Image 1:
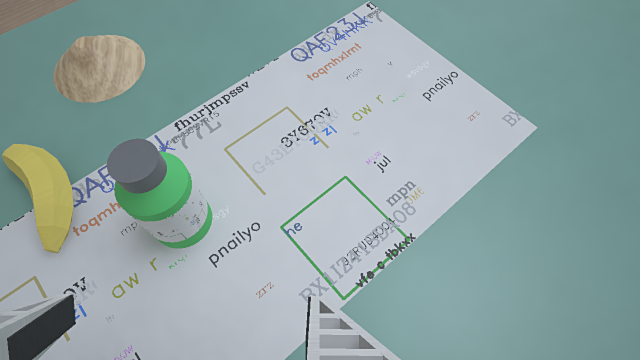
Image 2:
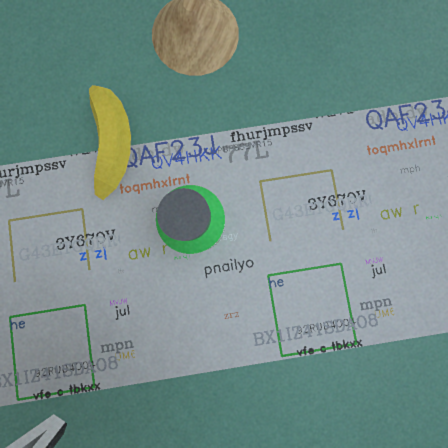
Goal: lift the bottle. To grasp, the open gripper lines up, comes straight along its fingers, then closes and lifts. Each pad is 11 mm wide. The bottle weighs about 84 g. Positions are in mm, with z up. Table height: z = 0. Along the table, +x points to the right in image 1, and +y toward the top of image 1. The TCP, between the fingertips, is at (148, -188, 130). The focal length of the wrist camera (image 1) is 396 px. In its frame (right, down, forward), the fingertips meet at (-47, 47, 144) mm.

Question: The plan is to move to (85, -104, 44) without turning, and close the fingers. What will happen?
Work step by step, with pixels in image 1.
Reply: Open fingertips: (86, 197) and (216, 198)
Their height above the table: 44 mm
Way in: clear.
The fingers overlap it by 32 mm from their tips.
Width at the pads: 43 mm
Once gripped, the pads press on it head-on.
Weight: about 84 g
Center of mass: (164, 198)
The pads can hold that.
Answer: It's held firmly, and lifts cleanly.

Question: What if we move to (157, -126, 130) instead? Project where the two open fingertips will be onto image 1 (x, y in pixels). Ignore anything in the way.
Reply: (136, 160) and (331, 162)

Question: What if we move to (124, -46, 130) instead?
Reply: (106, 28) and (268, 30)
